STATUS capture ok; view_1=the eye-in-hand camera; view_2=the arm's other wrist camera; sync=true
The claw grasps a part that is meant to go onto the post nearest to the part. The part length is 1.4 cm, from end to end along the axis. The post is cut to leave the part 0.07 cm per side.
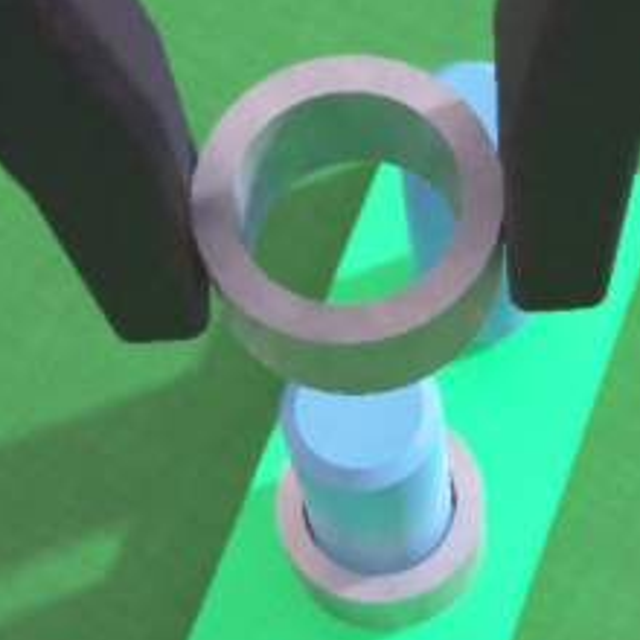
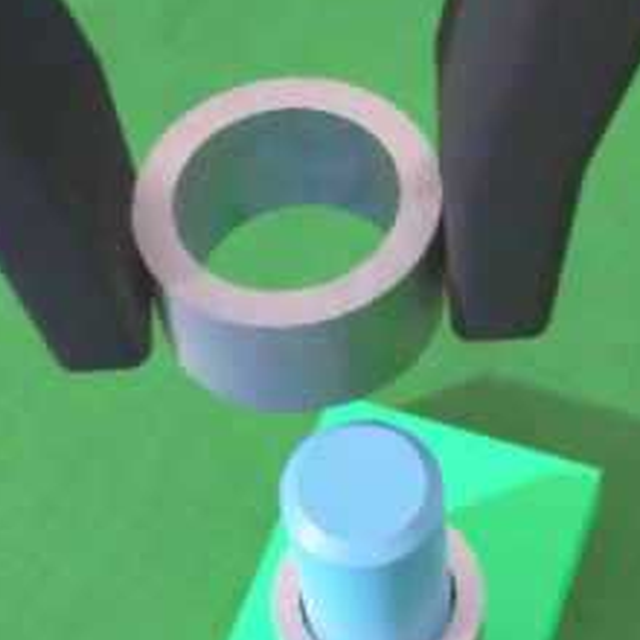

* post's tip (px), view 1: (359,407)
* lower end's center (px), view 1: (358,259)
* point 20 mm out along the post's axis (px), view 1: (344,336)
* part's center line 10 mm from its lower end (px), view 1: (350,215)
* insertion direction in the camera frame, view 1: [0.06, 0.34, 0.94]
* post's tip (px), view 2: (361,483)
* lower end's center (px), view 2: (302,291)
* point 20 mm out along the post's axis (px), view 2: (348,398)
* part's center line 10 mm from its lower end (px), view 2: (290,225)
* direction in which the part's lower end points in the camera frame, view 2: [0.08, 0.48, 0.87]
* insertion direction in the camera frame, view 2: [0.08, 0.43, 0.90]
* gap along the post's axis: 39 mm
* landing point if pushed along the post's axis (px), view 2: (334,477)
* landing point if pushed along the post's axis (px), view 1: (385,414)

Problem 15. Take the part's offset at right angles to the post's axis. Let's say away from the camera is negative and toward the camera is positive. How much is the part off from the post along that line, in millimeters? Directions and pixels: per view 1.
+1 mm

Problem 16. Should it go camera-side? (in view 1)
No.

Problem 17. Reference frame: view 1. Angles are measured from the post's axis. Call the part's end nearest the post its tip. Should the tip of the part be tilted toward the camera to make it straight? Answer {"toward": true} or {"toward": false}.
{"toward": true}

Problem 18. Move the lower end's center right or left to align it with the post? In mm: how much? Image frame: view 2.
right, 3 mm

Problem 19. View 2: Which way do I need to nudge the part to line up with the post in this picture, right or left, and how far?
Right, 3 mm
